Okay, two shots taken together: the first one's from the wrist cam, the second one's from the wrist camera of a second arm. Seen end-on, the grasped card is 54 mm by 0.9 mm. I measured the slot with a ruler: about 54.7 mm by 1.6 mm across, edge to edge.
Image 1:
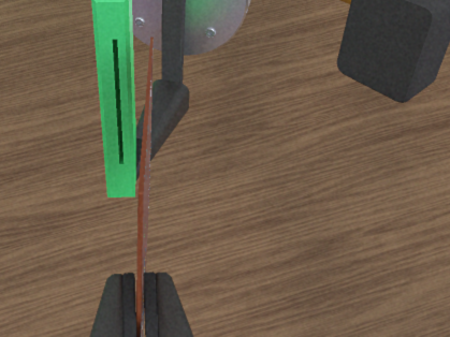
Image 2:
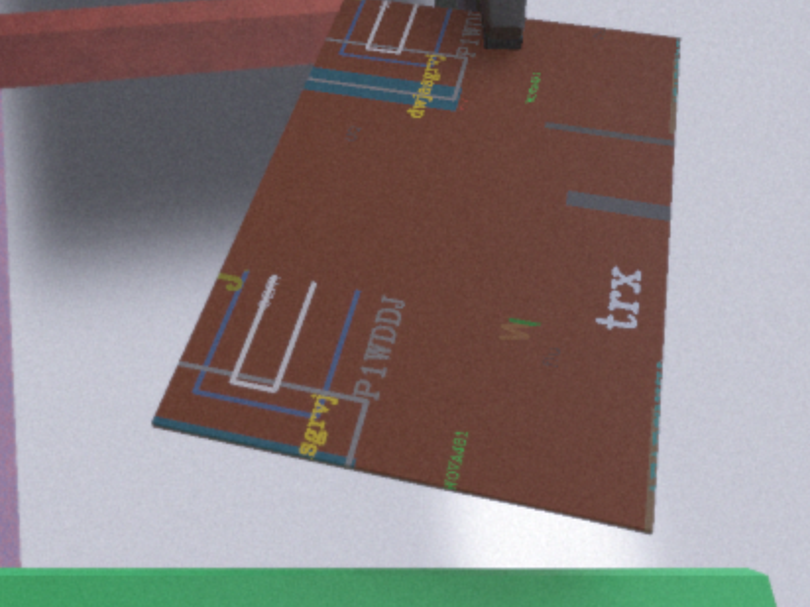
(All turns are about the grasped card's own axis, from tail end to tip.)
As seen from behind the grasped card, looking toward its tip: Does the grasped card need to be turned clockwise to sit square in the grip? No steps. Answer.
no

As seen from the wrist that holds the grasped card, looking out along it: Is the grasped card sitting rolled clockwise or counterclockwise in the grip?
clockwise

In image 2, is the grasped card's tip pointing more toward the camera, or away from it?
toward

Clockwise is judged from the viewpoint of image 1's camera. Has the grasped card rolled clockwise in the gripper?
yes

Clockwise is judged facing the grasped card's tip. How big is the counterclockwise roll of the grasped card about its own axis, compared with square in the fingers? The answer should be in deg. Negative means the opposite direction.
2
